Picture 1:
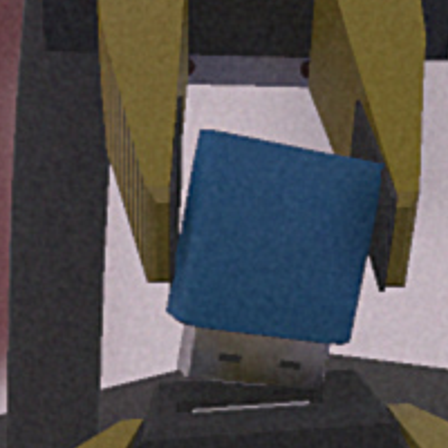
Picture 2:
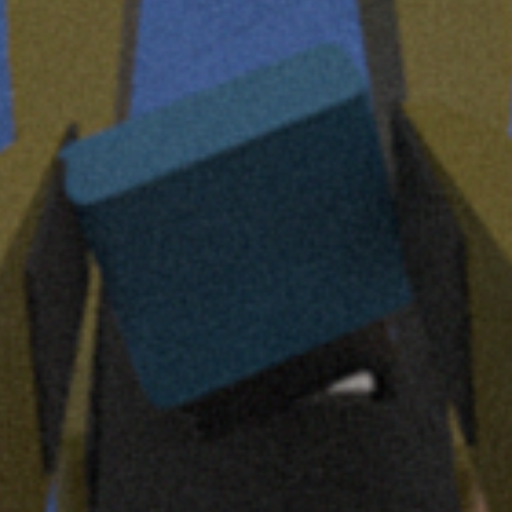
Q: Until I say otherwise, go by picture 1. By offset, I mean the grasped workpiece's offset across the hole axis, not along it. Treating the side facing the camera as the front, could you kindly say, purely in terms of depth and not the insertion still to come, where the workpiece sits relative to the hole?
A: Behind it
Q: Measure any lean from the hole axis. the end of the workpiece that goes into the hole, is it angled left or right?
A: left
